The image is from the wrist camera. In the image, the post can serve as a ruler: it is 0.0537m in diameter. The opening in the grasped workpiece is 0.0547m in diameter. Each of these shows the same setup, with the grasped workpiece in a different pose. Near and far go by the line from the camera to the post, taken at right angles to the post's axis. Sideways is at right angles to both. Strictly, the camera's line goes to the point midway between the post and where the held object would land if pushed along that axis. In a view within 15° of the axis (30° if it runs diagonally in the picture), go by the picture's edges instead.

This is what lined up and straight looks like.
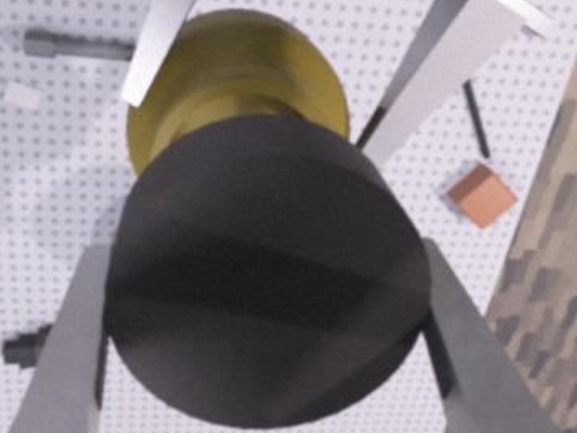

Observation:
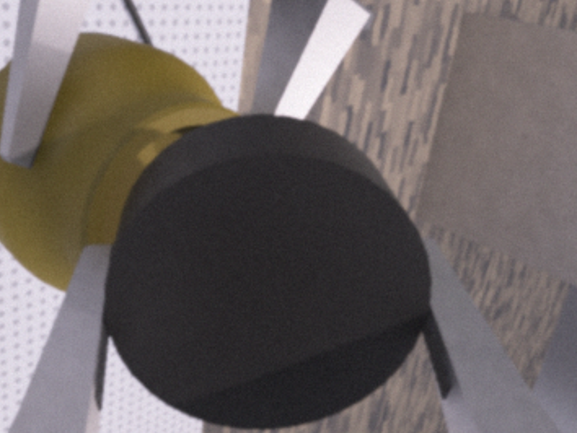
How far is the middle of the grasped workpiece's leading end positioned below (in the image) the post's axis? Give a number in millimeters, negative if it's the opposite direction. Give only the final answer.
-2.0
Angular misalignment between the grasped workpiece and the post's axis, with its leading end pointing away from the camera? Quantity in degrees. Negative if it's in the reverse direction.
+27
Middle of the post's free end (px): (188, 216)
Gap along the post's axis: 21.8 mm

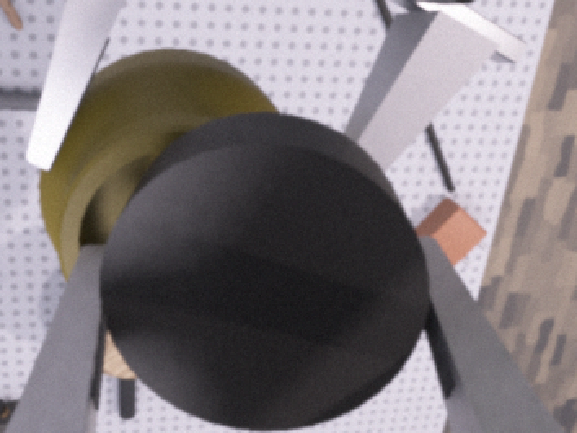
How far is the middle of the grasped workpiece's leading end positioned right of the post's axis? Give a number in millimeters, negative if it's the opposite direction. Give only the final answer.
+17.1
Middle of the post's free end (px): (180, 245)
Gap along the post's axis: 6.9 mm

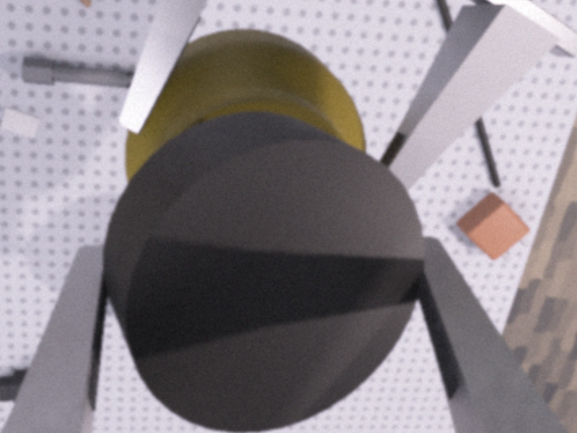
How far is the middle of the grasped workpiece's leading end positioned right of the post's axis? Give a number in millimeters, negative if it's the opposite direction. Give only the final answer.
-4.5
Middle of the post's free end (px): (254, 205)
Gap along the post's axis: 23.6 mm

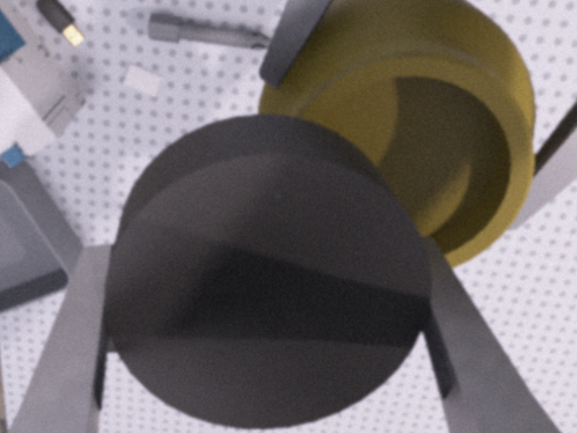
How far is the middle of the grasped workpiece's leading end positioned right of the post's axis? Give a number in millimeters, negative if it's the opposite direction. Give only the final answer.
-30.8
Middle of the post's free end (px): (403, 176)
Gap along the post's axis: 14.6 mm

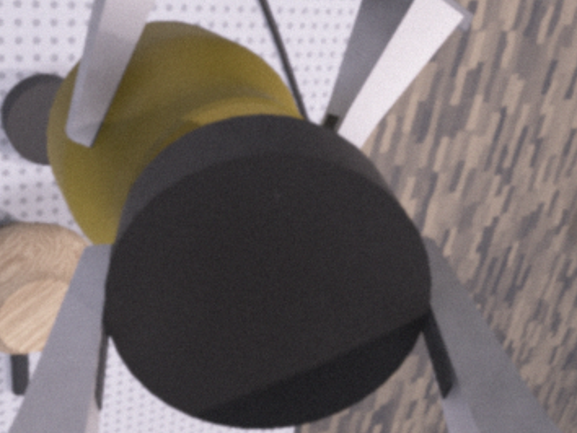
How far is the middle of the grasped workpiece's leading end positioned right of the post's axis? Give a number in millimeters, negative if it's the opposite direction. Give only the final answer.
-2.6
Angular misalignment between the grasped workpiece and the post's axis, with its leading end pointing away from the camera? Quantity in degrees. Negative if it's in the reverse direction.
+14
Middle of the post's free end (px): (234, 207)
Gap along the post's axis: 20.1 mm

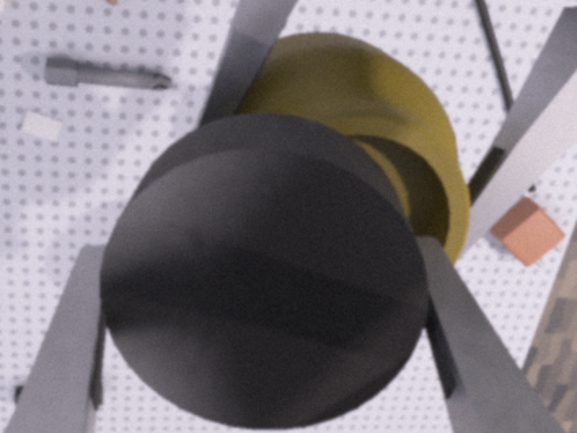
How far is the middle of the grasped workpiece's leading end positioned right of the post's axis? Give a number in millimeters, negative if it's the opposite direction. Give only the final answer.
-18.7
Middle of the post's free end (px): (350, 230)
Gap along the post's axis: 5.7 mm

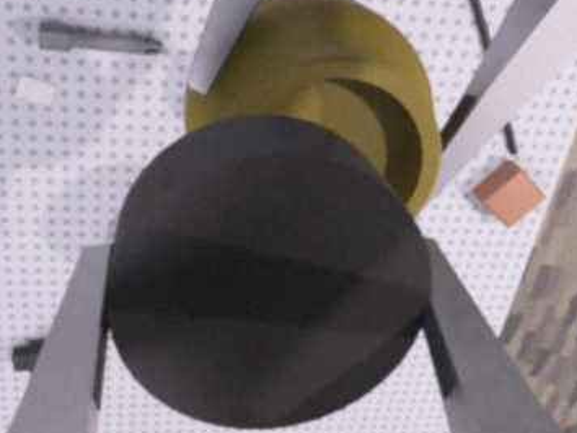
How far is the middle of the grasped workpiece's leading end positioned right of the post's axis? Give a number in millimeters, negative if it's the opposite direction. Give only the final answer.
-21.9
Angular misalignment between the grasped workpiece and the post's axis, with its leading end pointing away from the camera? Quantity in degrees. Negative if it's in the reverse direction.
-1
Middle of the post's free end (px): (331, 168)
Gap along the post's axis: 22.9 mm
